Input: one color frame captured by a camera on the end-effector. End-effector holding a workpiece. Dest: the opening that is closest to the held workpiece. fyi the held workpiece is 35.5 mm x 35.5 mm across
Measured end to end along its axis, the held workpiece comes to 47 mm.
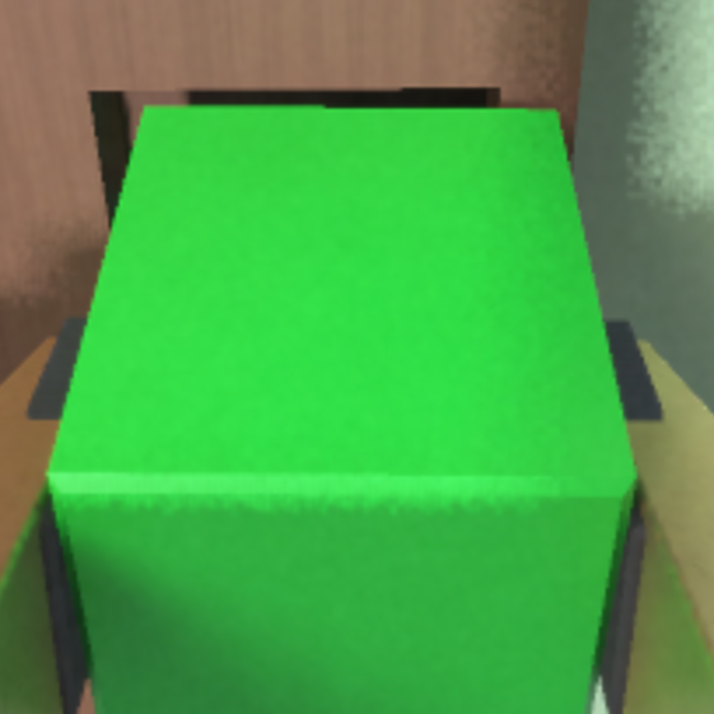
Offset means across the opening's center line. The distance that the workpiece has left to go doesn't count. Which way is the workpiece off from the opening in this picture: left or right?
right

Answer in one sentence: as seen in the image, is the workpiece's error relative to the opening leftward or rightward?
Its error is rightward.

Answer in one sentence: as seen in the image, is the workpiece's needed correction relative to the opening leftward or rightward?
Its needed correction is leftward.
